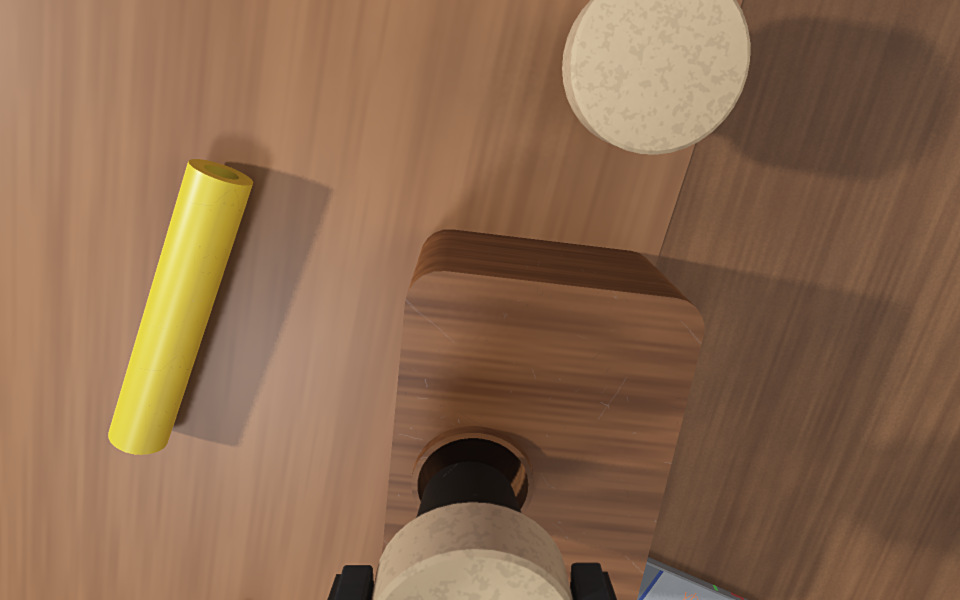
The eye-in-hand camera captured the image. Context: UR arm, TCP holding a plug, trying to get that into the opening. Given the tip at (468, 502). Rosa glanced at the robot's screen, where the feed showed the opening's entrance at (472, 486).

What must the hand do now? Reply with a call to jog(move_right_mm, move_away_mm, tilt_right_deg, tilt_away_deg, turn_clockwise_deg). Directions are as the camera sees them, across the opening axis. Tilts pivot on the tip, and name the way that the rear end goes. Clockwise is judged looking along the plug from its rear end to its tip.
jog(1.1, 0.0, -2, 1, 0)

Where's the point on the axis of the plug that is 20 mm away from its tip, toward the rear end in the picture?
(470, 554)

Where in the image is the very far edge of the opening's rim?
(472, 532)

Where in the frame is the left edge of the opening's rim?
(417, 486)

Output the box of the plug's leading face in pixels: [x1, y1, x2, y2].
[422, 461, 514, 541]

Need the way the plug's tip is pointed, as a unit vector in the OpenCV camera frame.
[-0.04, -0.29, 0.95]

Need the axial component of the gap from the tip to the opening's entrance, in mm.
6.9

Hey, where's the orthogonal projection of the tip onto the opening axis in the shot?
(472, 502)

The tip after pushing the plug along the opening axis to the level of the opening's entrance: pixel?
(468, 486)
